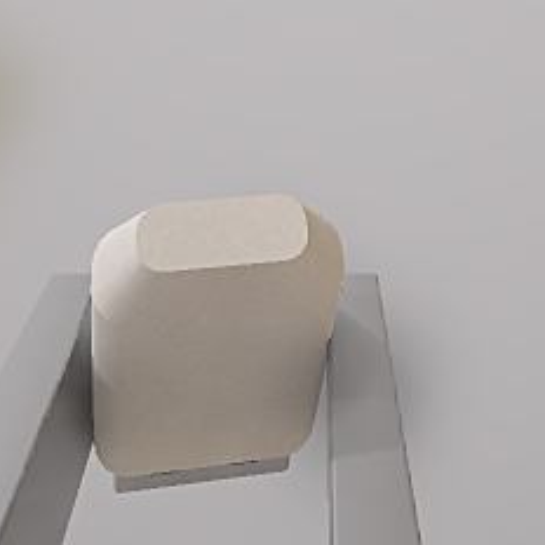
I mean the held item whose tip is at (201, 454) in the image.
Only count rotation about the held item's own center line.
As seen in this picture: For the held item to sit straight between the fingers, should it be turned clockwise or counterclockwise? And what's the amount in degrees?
8.8 degrees clockwise
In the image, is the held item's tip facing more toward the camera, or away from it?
Away
